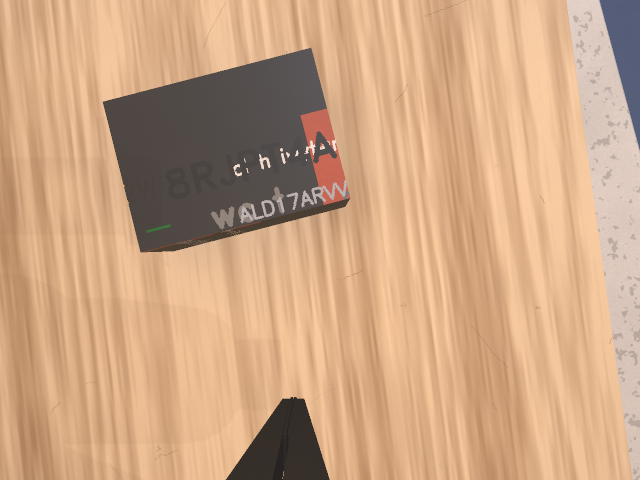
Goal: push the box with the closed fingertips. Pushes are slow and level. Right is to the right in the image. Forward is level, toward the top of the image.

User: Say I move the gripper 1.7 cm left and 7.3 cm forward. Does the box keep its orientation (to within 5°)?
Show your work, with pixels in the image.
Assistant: The push goes from [293, 412] to [244, 194].
In the image, it goes mostly up.
The center of mass is at [235, 159]. Projected to the push's height, it's at [232, 155].
The push's line passes through the center of mass.
Pushing up, through the center of mass, slides it with almost no turn.
Answer: Yes.

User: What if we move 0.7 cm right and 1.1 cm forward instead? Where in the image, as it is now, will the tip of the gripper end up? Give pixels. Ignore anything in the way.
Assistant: [315, 379]
